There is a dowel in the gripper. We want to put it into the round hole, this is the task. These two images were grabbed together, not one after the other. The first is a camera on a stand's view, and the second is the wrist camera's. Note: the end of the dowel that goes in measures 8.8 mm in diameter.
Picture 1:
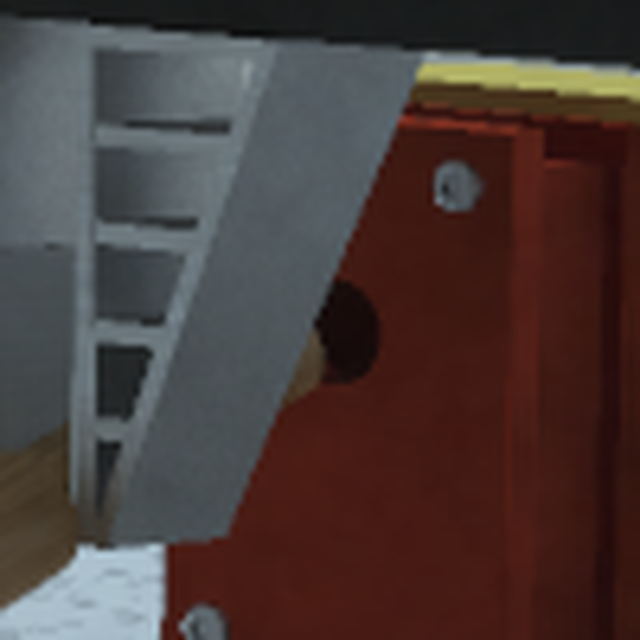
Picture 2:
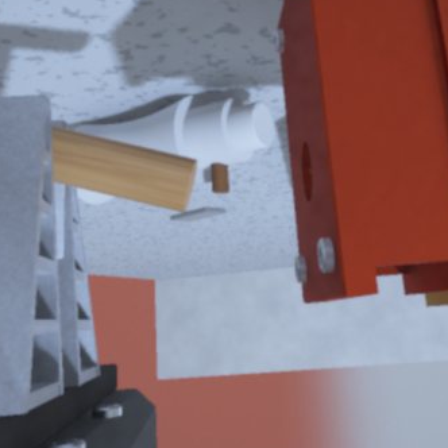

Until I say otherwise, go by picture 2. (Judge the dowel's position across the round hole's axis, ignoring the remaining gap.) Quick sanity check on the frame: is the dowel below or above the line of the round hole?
Below
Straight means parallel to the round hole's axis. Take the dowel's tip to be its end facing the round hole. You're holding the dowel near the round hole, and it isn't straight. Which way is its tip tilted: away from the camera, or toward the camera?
toward
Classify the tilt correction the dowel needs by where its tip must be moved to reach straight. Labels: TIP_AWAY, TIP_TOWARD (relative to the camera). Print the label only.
TIP_AWAY
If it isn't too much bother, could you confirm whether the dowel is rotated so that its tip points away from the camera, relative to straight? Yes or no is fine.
No
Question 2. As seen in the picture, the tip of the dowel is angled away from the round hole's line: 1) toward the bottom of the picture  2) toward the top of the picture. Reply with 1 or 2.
1
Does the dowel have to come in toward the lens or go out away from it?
in
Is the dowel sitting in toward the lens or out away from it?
out
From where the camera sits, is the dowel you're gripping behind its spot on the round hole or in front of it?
Behind
